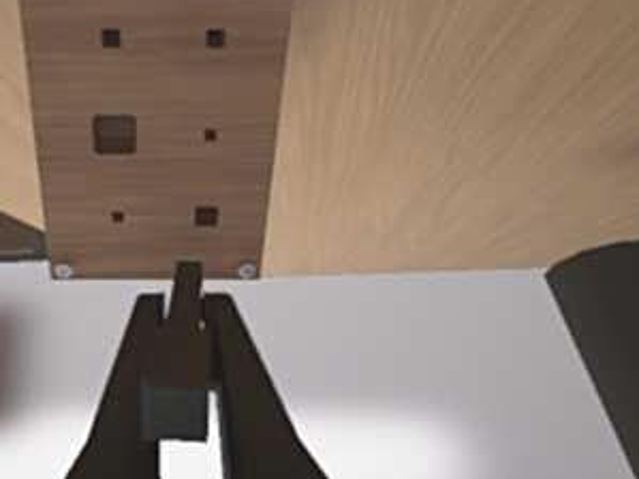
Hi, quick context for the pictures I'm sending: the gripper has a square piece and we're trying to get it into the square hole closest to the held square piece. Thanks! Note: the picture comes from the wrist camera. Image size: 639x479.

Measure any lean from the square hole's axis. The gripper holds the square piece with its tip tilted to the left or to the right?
The tip is tilted to the right.
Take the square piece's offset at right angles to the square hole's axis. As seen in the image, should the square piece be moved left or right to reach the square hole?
Right
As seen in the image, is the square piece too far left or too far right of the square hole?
Too far left
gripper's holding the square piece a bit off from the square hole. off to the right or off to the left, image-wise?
to the left
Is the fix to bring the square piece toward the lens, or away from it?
Away from the lens, 6.1 mm.
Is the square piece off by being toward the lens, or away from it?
Toward the lens, 6.1 mm.
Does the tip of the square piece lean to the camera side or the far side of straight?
It leans to the far side, by 21°.
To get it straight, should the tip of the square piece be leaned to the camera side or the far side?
Lean it 21° to the camera side.
